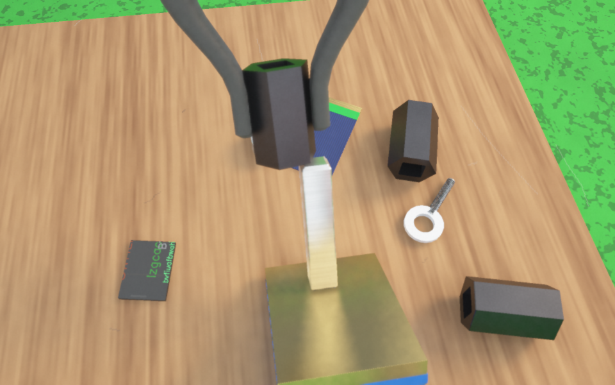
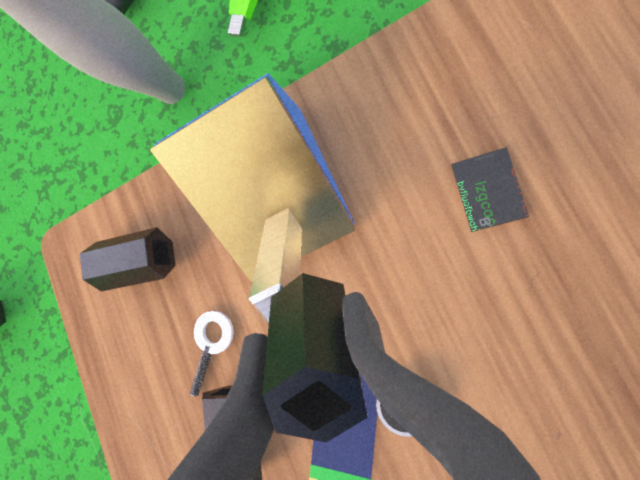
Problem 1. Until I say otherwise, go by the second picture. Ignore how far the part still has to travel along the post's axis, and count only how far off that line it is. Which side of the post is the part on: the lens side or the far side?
the lens side
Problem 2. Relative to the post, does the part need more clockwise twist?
Yes.
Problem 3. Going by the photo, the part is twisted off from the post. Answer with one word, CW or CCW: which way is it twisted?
CCW
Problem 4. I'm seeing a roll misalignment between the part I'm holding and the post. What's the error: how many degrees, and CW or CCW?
12° CCW
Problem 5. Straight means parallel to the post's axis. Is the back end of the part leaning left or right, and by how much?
Right, 2°
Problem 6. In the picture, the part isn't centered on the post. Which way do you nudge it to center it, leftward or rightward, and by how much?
Leftward, 12 mm
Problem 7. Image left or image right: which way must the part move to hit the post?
Image left
